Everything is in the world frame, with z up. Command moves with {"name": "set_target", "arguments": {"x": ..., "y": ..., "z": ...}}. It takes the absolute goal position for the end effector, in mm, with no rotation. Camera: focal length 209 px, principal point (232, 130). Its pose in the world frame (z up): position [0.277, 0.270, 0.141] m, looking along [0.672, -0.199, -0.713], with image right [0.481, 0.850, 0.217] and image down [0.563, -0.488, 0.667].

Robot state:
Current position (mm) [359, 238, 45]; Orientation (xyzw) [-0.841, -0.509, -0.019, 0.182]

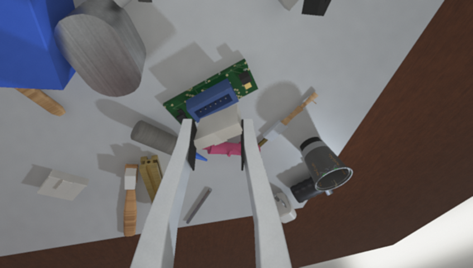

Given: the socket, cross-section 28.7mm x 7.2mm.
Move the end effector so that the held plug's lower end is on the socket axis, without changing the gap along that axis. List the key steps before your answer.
Now at [359, 238, 45]
Move by [-3, -2, 0]
x: 359 - 3 = 356
y: 238 - 2 = 236
z: 45 + 0 = 45
So: {"name": "set_target", "arguments": {"x": 356, "y": 236, "z": 45}}

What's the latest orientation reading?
[-0.841, -0.509, -0.019, 0.182]
